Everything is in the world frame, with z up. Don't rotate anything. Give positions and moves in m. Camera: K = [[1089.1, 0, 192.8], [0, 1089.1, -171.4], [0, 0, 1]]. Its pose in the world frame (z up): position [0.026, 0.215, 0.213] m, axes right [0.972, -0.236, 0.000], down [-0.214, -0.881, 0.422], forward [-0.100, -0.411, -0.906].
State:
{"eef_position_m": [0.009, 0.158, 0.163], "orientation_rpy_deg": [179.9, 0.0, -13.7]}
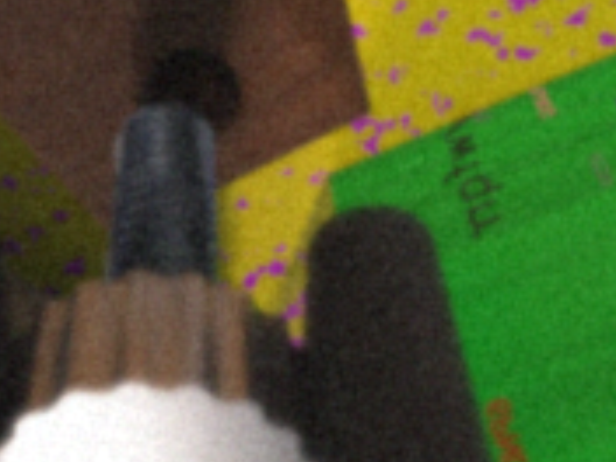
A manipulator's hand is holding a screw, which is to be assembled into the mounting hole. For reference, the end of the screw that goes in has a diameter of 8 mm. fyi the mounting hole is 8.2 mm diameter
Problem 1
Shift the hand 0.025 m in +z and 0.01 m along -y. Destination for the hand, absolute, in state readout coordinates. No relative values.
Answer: [0.009, 0.148, 0.188]

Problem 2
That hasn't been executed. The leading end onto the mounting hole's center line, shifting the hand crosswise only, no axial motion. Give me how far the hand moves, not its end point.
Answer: [0.003, 0.002, 0.000]

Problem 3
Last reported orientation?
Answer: [179.9, 0.0, -13.7]
